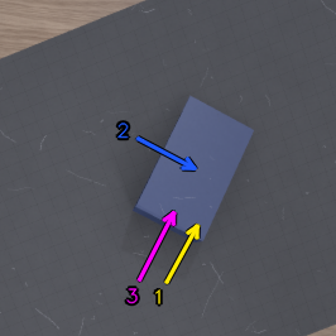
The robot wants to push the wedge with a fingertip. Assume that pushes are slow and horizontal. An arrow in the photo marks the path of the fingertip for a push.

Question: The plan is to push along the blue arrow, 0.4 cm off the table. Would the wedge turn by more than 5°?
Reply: Yes

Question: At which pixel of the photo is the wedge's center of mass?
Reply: [187, 183]
